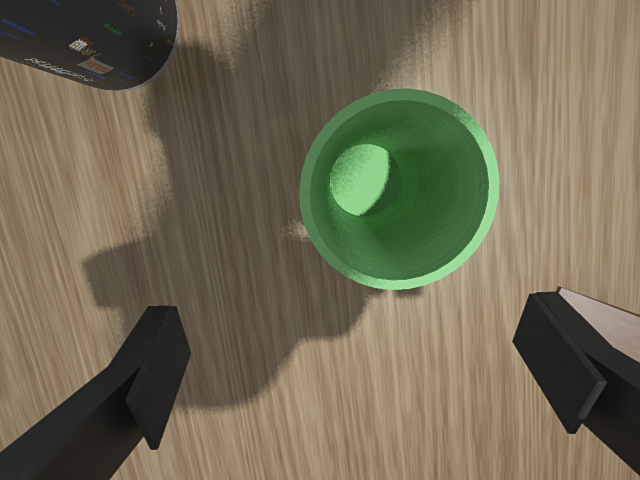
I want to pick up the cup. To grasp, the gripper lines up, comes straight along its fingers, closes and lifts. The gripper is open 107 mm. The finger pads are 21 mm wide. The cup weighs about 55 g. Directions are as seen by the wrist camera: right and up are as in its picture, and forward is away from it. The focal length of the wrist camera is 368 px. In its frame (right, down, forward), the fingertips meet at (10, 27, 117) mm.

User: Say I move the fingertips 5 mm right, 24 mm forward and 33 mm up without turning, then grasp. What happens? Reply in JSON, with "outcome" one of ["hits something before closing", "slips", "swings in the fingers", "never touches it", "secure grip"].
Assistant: {"outcome": "secure grip"}

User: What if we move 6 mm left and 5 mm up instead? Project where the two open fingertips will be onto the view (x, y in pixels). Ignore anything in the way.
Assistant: (164, 312) and (499, 300)

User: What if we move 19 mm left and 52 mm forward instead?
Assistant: (184, 302) and (417, 294)

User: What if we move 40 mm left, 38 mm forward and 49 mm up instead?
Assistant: (122, 191) and (375, 183)

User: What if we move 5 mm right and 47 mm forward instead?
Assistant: (234, 304) and (473, 295)
